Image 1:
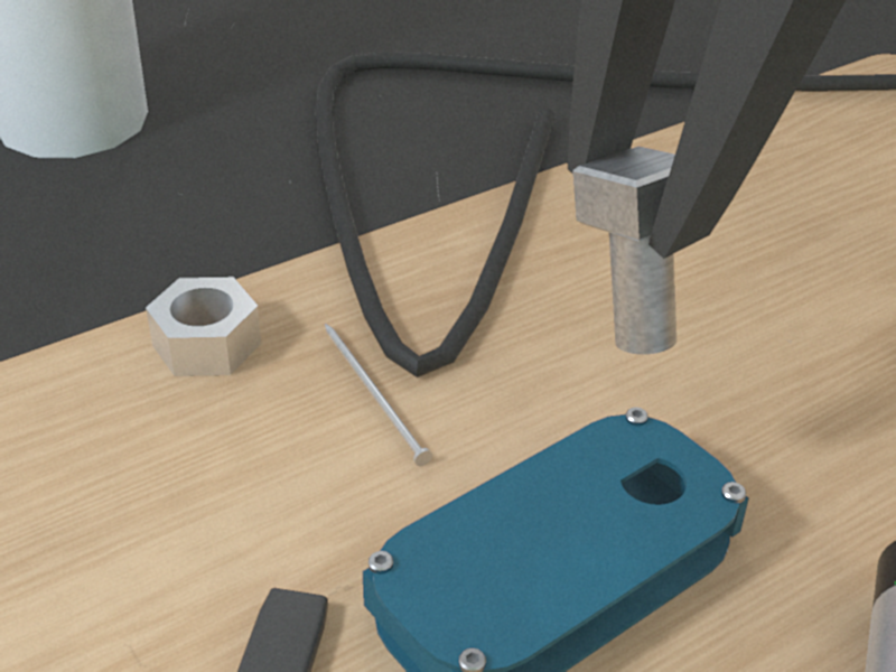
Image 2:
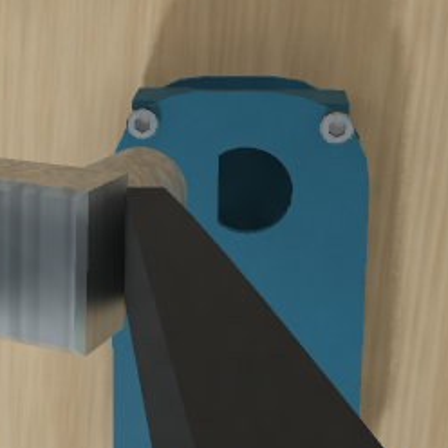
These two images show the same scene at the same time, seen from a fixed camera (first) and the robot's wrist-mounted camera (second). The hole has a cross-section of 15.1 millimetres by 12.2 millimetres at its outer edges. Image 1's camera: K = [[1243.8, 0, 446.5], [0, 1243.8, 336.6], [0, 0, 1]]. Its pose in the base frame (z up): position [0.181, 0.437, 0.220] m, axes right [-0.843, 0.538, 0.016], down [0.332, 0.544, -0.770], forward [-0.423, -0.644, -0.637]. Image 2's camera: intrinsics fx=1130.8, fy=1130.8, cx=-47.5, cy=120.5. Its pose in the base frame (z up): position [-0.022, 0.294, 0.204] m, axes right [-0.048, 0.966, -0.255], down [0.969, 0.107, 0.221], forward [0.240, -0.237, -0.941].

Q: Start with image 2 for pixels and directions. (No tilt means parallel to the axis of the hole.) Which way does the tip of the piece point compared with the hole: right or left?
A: Right
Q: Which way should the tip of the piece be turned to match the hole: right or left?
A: Left
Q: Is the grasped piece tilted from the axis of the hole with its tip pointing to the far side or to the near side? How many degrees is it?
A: Far side, 0.9 degrees
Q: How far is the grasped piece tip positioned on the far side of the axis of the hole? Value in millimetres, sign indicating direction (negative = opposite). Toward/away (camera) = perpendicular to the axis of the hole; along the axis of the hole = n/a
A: -4.9
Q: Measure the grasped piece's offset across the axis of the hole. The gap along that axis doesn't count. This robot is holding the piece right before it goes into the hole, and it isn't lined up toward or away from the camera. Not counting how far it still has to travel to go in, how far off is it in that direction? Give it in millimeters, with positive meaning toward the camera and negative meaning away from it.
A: +4.9 mm
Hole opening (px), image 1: (653, 480)
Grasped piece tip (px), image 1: (645, 341)
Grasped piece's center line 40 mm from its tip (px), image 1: (637, 169)
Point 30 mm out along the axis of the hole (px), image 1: (670, 382)
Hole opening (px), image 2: (246, 190)
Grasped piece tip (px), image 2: (143, 193)
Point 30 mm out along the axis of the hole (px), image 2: (243, 249)
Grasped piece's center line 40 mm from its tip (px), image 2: (13, 261)
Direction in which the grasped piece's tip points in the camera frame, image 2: [0.52, -0.15, 0.84]
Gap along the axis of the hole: 28.1 mm
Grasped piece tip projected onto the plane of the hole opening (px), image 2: (159, 146)
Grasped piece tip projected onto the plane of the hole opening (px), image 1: (631, 431)
